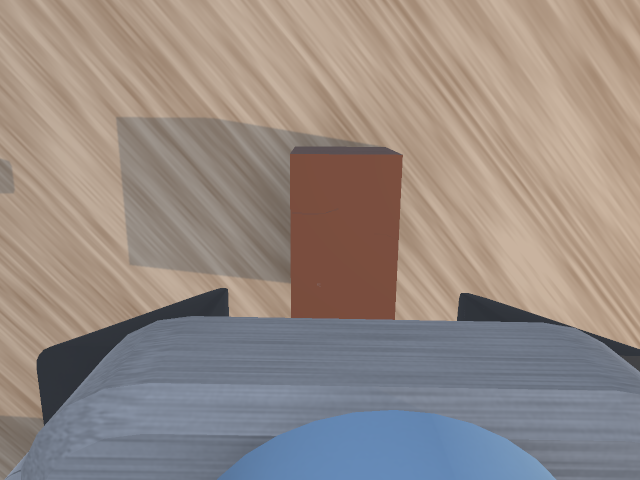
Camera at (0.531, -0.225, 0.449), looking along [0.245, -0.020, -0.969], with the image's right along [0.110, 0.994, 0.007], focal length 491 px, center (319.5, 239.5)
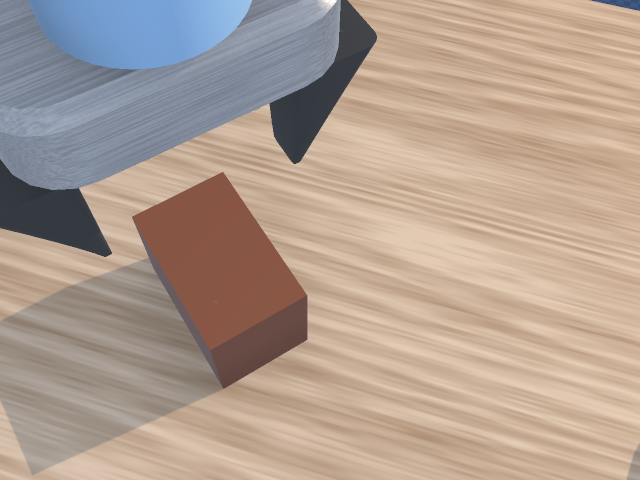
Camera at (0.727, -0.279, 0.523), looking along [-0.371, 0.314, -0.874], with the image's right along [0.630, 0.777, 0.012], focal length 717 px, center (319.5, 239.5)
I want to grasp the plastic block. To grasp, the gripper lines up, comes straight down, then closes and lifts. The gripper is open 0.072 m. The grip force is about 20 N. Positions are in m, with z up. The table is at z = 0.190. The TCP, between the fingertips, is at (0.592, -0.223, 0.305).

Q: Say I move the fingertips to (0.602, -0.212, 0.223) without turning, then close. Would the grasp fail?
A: No

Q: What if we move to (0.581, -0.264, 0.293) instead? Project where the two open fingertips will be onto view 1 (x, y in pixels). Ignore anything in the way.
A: (107, 280) and (322, 284)

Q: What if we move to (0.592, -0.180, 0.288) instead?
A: (361, 278) and (568, 282)

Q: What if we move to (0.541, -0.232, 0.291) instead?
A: (181, 147) and (409, 152)
